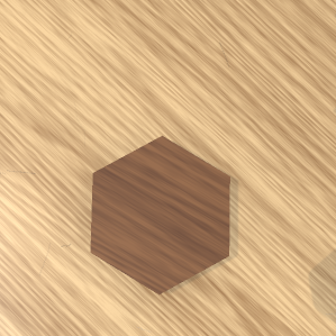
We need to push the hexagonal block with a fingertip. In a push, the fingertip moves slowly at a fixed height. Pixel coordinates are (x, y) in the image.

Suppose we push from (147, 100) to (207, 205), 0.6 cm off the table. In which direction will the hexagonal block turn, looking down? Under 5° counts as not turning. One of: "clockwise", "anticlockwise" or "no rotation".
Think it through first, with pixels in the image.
In the image, it goes mostly down.
The center of mass is at (159, 215).
The push's line passes right of the center of mass.
Pushing down, right of the center of mass, turns it clockwise.
Answer: clockwise
